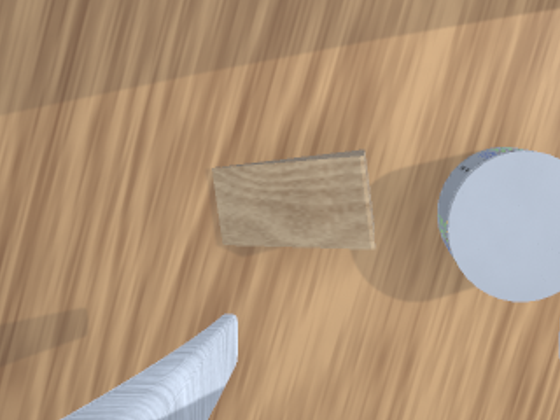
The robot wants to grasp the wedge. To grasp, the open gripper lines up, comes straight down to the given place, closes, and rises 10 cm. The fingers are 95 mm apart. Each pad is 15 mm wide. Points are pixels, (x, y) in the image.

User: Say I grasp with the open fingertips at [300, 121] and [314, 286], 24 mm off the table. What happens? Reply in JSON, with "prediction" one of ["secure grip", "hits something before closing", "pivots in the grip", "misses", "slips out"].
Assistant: {"prediction": "secure grip"}
